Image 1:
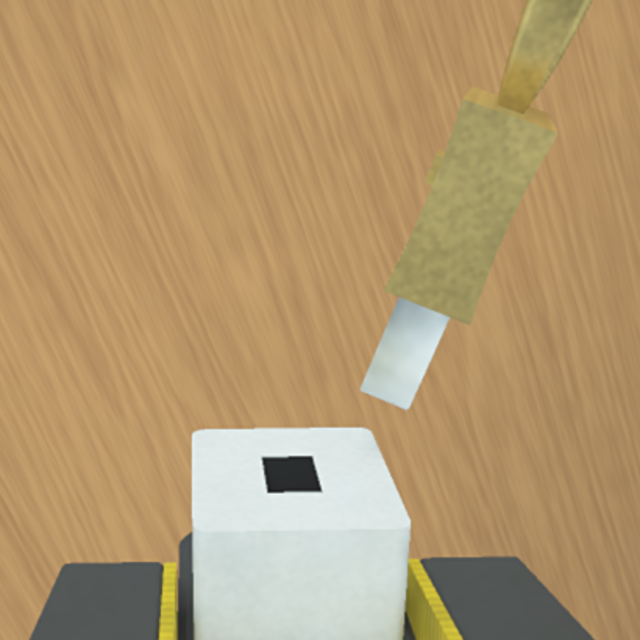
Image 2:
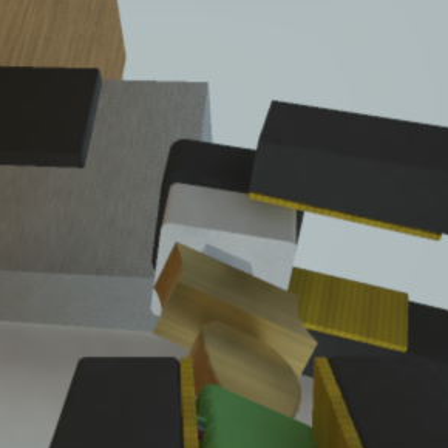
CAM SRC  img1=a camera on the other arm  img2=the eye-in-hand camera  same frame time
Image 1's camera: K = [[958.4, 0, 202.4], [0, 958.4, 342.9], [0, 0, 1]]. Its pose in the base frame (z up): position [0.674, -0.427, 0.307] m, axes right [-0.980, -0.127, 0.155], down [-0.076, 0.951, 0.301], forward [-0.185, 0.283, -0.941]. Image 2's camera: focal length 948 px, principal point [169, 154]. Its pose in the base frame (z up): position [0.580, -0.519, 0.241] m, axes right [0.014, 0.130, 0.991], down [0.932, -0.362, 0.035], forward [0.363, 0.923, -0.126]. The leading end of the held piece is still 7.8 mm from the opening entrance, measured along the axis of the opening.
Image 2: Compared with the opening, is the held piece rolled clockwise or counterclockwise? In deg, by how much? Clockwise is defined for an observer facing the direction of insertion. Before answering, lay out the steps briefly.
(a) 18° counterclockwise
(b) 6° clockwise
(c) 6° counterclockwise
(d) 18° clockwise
Across its leading end, its midline runs from [199, 255] to [243, 275]
Matched to the opening, that would run from [196, 262] to [245, 268]
So it's rolled about 18° clockwise
Answer: d
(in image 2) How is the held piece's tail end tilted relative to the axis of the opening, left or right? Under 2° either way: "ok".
Right
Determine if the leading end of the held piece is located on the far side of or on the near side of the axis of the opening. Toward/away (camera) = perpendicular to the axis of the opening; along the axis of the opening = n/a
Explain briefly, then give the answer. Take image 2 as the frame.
Image 2: leading end at [221, 265], opening at [221, 280]
Image 1: leading end at [388, 387], opening at [290, 473]
Let g be the gap along the axis, d the offset away from image 2's camera, and s the offset to the right in image 2
s ≈ -0.3 mm
In image 2 it looks -2.0 mm out along the axis: 0.6 g + 0.8 d = -2.0
In image 1 it looks 7.7 mm out along the axis: 0.9 g - 0.07 d - 0.44 s = 7.7
Solving: g = 7.8 mm, d = -8.3 mm
Answer: Near side
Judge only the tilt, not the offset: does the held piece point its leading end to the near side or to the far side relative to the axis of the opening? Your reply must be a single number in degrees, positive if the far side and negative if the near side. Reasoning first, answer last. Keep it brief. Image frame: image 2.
Leading end at [221, 265]
30 mm back along its center line: [238, 356]
If it were straight, that would be at [202, 424]
The difference has a component of 62.0 px to the near side
At about 6.79 px/mm, that's 62.0 / 6.79 = 9.1 mm
Its tail end leans asin(9.1 / 30) = 18° that way, so its leading end points to the far side
Answer: +18
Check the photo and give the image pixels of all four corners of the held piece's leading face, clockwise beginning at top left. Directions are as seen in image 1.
[370, 365], [415, 384], [407, 411], [359, 390]
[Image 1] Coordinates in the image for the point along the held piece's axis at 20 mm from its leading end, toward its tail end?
[482, 170]
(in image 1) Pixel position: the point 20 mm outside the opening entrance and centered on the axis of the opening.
[295, 253]
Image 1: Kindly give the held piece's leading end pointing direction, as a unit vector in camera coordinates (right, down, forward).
[-0.30, 0.88, 0.38]
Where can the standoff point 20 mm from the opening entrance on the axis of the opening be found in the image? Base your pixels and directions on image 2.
[211, 371]
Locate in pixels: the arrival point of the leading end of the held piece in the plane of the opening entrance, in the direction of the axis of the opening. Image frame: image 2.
[224, 233]
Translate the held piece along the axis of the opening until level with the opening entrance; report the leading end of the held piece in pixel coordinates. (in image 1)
[383, 469]
